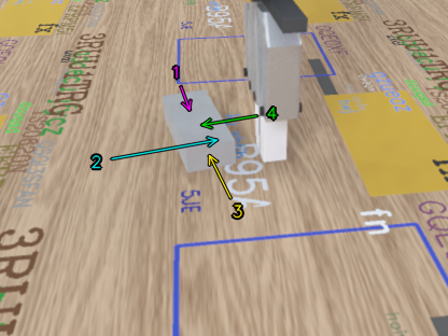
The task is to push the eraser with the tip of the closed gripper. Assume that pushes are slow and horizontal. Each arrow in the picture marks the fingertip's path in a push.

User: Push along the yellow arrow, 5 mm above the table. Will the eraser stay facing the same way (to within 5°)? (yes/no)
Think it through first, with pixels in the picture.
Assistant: The push goes from [230, 198] to [209, 155].
In the picture, it goes mostly up.
The center of mass is at [196, 127].
The push's line passes through the center of mass.
Pushing up, through the center of mass, slides it with almost no turn.
Answer: yes
